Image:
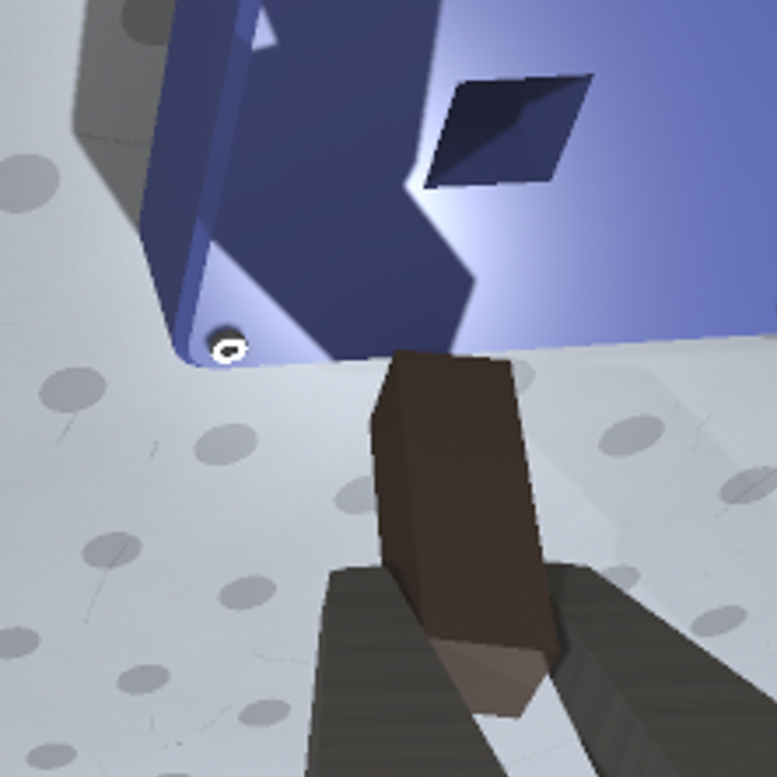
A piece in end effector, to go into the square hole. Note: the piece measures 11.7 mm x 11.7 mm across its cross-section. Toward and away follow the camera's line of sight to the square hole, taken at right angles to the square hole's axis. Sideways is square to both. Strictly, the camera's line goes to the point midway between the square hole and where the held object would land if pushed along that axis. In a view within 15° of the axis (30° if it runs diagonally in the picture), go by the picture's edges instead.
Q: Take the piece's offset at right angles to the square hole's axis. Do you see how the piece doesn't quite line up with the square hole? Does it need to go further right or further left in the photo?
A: It needs to go further right.
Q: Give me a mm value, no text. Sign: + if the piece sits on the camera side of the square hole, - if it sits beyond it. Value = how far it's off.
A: -26
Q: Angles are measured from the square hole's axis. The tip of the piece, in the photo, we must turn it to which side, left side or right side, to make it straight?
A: left
